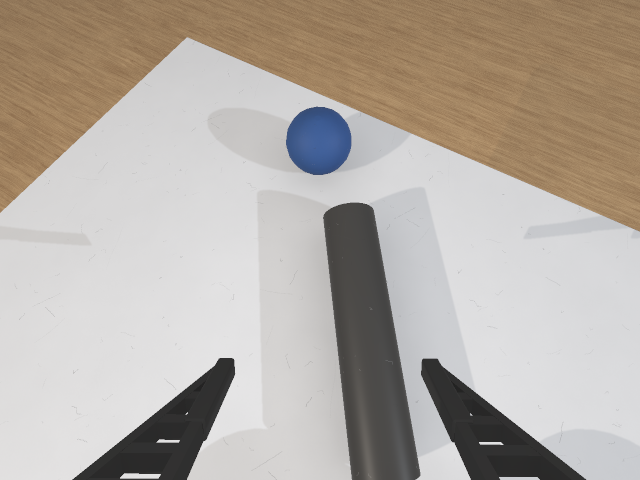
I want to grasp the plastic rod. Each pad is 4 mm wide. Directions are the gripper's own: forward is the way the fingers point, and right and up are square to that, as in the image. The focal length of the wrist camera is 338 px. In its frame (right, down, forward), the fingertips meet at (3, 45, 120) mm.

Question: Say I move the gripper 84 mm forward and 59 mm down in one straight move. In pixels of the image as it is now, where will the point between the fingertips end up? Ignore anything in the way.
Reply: (327, 374)

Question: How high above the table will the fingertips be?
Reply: 14 mm

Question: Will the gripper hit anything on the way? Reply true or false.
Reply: true

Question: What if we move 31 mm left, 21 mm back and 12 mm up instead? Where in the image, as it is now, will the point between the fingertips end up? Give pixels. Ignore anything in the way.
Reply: (218, 371)

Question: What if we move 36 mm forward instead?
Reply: (327, 321)

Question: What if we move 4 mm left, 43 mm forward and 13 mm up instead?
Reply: (319, 289)
